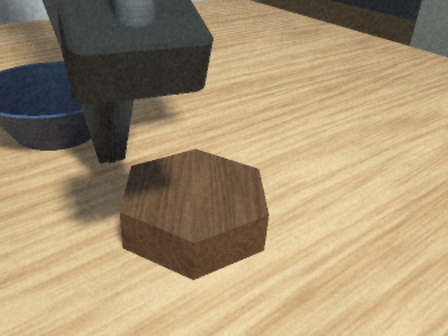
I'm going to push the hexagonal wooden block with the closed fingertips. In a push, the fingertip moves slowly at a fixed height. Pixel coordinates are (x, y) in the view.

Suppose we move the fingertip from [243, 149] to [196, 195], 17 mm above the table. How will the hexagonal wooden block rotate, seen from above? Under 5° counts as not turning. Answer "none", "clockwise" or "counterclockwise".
none
